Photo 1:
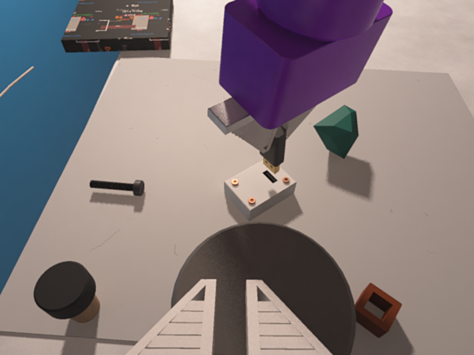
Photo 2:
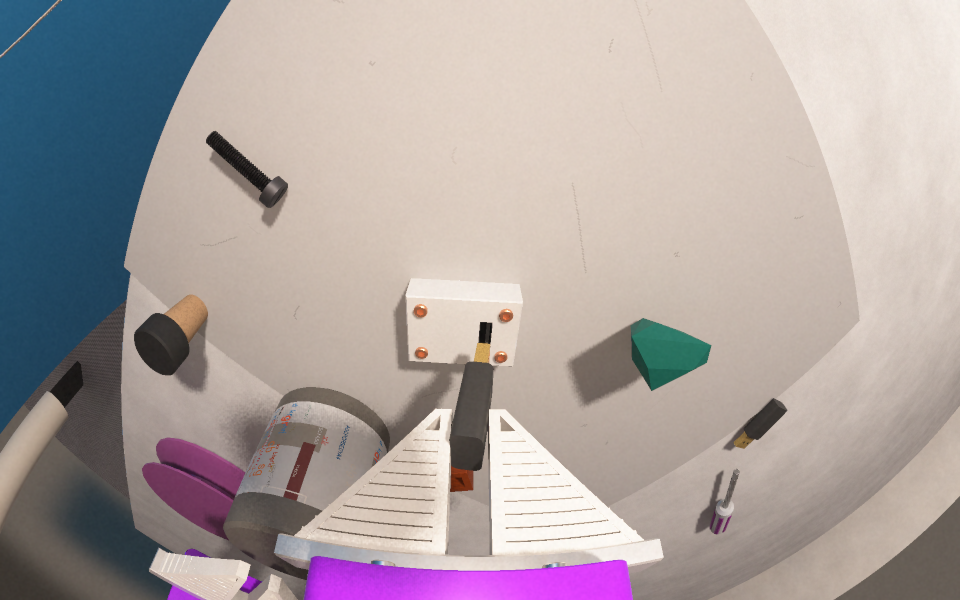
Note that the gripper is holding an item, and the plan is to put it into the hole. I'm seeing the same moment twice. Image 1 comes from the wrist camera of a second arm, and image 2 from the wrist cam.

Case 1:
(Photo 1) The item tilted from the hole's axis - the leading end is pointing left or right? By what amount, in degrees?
3.6° right
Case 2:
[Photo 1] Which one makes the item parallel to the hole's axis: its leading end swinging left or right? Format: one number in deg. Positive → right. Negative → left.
-3.6
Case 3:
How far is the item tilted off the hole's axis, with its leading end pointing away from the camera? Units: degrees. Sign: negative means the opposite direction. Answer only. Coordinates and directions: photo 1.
6.4
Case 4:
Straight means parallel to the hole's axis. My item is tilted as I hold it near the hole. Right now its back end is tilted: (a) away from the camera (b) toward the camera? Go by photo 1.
b
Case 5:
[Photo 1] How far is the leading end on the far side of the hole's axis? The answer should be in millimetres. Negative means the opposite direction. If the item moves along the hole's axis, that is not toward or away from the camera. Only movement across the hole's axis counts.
-1.0
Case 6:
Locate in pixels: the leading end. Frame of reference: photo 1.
(271, 167)
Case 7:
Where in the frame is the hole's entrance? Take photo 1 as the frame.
(269, 176)
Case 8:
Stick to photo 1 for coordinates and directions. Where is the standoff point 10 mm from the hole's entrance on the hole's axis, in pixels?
(271, 167)
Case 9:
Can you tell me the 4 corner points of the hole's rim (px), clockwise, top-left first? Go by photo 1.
(262, 172), (267, 169), (278, 180), (272, 183)
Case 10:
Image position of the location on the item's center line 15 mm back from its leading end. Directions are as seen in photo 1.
(271, 154)
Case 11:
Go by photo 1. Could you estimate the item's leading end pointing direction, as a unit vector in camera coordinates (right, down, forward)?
[0.06, 0.54, 0.84]
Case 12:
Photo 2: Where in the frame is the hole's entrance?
(485, 335)
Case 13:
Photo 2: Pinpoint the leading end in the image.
(483, 356)
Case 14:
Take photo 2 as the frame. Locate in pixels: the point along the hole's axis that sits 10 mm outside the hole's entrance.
(485, 352)
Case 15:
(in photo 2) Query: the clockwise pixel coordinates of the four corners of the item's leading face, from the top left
(477, 342), (490, 343), (489, 369), (476, 368)
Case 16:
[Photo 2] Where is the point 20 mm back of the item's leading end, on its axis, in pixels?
(476, 397)
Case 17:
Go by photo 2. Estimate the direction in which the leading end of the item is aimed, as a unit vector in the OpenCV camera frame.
[0.13, -0.52, 0.84]
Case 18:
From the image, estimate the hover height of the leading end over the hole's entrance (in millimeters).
11.4
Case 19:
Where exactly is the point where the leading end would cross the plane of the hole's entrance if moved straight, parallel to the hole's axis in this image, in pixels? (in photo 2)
(482, 336)
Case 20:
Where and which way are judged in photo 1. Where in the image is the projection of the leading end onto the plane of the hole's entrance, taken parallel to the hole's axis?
(269, 177)
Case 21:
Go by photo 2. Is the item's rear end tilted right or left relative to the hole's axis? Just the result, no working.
Left
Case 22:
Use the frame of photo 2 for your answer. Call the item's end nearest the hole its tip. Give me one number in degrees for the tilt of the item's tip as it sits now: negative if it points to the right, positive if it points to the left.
-7.2°
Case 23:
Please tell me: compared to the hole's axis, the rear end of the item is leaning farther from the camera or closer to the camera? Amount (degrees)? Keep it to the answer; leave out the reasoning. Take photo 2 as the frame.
1.1° farther
